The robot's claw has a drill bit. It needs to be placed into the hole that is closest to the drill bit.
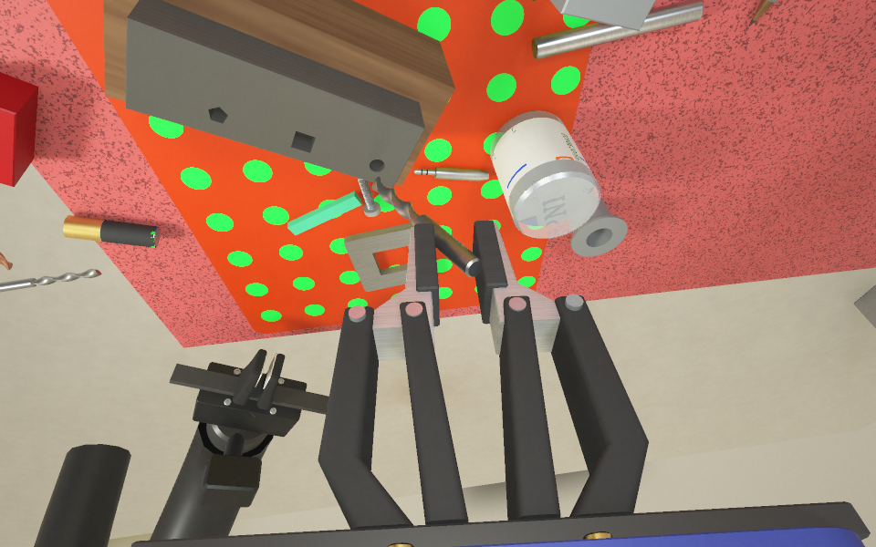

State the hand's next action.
Swing the drill bit's rear end 19.4° left and 18.2° away from the camera, pivoting on its leading end. Move the drill bit 1.1 mm right and 2.0 mm toward the camera. Then slide it straight in.
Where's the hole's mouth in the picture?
(377, 165)
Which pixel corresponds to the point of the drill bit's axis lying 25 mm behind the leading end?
(399, 202)
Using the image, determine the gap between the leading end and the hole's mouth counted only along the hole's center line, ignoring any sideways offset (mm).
9.8 mm
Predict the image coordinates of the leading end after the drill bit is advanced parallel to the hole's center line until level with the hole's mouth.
(374, 169)
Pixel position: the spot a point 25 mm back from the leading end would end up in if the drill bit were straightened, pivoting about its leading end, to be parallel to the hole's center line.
(379, 222)
